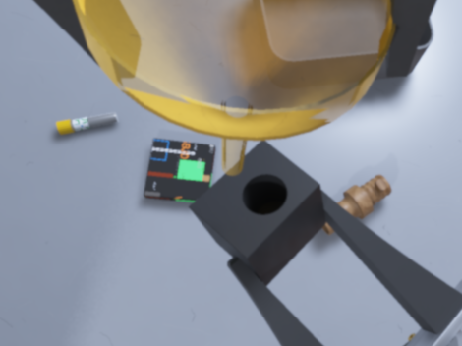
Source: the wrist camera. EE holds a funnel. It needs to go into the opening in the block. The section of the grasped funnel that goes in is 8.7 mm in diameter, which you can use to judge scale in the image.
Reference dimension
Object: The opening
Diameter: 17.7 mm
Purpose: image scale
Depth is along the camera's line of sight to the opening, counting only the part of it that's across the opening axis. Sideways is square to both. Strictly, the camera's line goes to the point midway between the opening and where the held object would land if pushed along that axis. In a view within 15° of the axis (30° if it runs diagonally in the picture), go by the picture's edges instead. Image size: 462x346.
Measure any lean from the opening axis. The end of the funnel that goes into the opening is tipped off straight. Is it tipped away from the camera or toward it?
away
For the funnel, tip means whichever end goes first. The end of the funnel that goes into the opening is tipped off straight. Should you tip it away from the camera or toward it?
toward
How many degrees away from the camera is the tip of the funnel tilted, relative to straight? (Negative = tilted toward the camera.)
7°
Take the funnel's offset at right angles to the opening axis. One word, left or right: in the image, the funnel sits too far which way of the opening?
left
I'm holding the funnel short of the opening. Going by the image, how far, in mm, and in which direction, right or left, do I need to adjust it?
6.7 mm, right
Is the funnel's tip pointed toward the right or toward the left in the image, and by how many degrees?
Toward the left, 13°
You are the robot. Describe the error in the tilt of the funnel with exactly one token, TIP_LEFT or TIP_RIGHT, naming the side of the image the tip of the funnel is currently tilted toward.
TIP_LEFT
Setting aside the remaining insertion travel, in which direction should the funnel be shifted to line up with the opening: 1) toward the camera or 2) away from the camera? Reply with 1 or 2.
1
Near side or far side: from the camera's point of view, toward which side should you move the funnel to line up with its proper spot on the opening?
Near side
